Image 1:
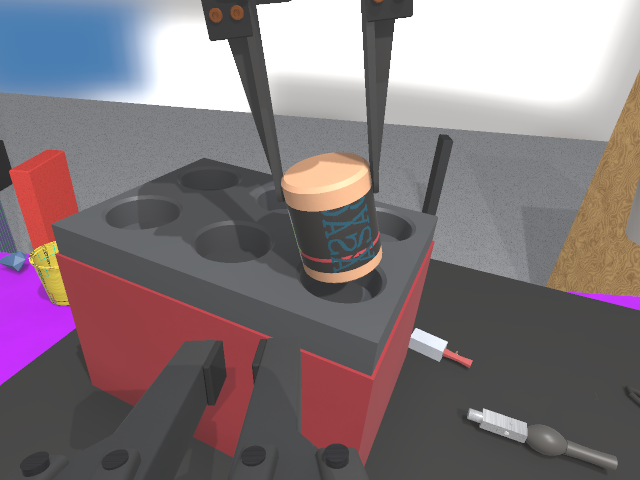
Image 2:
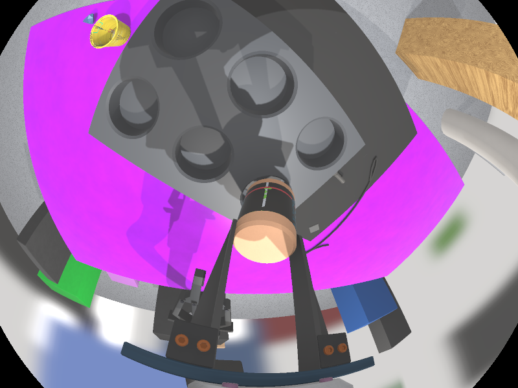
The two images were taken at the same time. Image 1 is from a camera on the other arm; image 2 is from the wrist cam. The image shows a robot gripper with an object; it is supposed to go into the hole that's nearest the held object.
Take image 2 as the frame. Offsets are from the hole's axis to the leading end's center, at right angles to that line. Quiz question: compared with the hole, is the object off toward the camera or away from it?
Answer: Toward it
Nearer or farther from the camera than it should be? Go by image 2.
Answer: nearer
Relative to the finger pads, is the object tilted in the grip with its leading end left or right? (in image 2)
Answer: Right
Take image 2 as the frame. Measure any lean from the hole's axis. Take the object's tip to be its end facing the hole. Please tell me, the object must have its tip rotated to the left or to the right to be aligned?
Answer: To the left.
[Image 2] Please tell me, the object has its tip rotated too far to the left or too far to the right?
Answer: Too far to the right.
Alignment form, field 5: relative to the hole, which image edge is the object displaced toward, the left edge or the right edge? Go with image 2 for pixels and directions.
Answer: Right edge
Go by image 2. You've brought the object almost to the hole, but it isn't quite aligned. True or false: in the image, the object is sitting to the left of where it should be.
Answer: False
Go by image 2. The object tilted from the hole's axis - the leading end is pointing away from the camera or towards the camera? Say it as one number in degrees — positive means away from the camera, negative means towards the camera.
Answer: 7
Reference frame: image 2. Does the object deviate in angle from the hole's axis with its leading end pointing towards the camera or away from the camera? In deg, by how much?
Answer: Away, 7 deg
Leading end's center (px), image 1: (342, 260)
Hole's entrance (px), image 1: (341, 274)
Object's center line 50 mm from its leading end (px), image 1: (324, 175)
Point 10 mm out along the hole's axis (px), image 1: (343, 258)
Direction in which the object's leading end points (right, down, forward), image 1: [0.20, 0.83, 0.52]
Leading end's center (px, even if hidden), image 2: (270, 198)
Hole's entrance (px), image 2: (266, 198)
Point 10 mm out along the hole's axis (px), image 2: (268, 205)
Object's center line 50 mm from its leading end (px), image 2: (264, 242)
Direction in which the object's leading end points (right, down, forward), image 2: [0.13, -0.54, 0.83]
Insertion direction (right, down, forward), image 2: [-0.14, -0.58, 0.80]
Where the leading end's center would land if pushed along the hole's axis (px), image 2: (268, 194)
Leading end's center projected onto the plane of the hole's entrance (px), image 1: (341, 269)
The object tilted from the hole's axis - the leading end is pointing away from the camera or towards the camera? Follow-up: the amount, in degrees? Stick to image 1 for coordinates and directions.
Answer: Away, 4 deg
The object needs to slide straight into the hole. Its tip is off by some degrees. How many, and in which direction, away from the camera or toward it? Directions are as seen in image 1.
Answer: 4 degrees, away from the camera.
